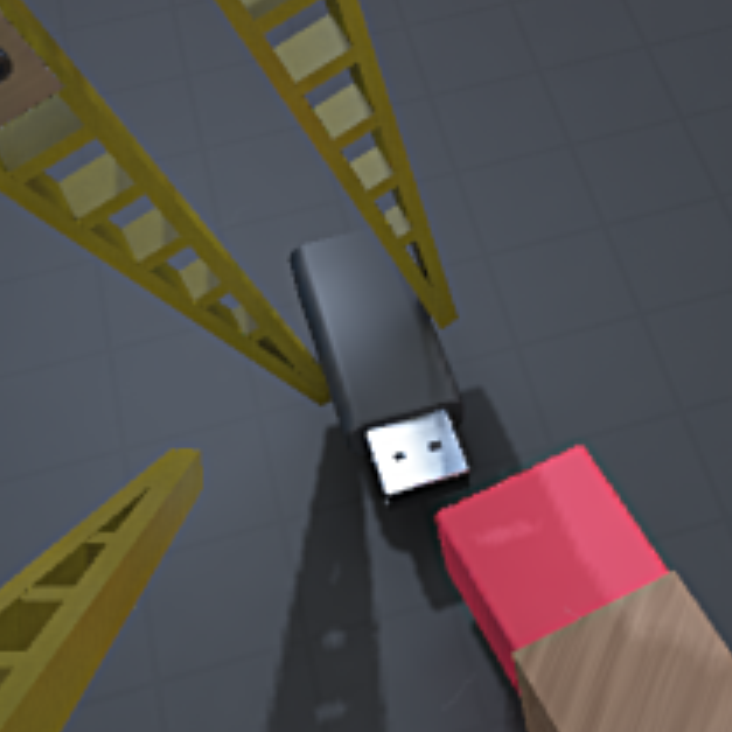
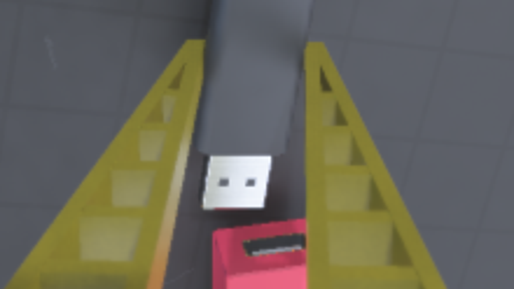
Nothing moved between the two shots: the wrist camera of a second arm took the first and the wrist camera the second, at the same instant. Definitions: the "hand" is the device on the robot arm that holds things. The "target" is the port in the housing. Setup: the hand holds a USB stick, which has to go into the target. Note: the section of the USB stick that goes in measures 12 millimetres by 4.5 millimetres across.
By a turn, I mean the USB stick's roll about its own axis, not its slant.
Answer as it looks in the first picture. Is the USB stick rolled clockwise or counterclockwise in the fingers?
Clockwise
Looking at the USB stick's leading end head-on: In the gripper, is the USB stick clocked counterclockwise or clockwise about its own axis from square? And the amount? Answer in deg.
17° clockwise
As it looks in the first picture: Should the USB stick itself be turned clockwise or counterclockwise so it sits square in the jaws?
Counterclockwise
